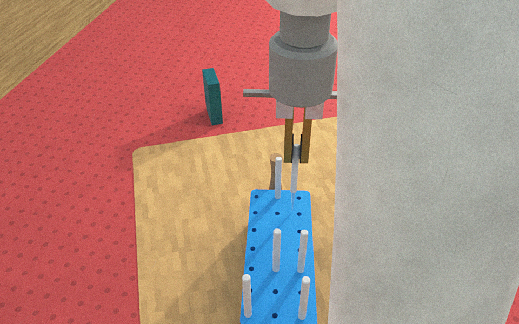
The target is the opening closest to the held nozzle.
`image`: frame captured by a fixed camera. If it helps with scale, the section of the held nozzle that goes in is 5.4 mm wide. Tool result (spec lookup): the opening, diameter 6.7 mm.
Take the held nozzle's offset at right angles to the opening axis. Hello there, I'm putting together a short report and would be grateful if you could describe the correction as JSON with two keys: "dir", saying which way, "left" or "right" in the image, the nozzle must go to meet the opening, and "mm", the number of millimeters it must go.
{"dir": "right", "mm": 10}
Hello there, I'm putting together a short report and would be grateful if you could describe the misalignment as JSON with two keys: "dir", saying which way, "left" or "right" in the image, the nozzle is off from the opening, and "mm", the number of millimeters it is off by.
{"dir": "left", "mm": 10}
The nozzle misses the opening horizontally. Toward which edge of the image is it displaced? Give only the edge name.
left
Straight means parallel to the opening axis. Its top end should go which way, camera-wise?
Toward the camera.
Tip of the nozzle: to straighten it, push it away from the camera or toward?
Away
